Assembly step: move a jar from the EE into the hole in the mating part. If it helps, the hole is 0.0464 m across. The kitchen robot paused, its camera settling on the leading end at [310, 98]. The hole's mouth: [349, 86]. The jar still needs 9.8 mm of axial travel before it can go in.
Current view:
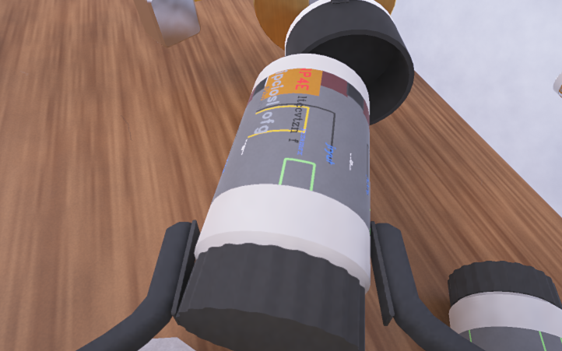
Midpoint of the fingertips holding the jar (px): [283, 227]
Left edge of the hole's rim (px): [291, 96]
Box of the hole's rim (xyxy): [290, 34, 409, 127]
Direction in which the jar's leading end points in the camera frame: [0.17, -0.70, 0.69]
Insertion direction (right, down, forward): [-0.01, -0.69, 0.72]
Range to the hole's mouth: 13.8 cm
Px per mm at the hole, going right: 2.6
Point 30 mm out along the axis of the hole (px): [362, 142]
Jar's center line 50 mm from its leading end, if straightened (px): [322, 221]
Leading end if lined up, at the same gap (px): [352, 102]
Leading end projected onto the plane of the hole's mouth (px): [308, 82]
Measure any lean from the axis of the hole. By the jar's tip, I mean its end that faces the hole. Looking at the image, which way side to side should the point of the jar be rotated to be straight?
Left
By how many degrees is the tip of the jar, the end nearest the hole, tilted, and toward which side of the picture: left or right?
10° to the right
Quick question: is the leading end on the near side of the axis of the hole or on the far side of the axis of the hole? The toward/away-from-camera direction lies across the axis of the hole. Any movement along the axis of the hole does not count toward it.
Near side
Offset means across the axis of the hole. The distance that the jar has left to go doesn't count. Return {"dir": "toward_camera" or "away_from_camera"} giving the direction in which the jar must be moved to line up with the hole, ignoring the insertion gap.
{"dir": "away_from_camera"}
